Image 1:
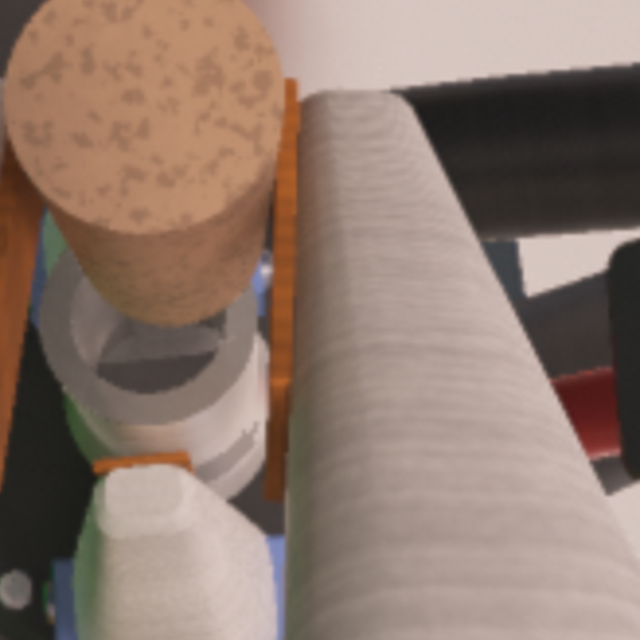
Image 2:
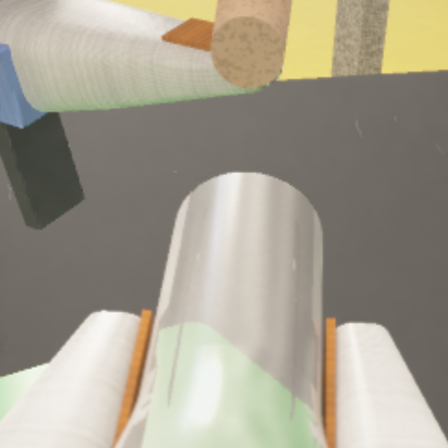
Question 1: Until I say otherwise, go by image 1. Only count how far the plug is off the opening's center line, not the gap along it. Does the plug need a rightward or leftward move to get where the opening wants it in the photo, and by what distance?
Leftward, 4 mm

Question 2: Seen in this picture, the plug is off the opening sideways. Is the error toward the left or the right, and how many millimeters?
Toward the right, 4 mm

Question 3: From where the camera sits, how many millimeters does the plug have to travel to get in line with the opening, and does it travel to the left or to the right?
4 mm, to the left

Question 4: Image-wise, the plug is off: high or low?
Low

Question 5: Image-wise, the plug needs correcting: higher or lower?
Higher

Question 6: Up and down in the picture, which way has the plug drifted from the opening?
Down
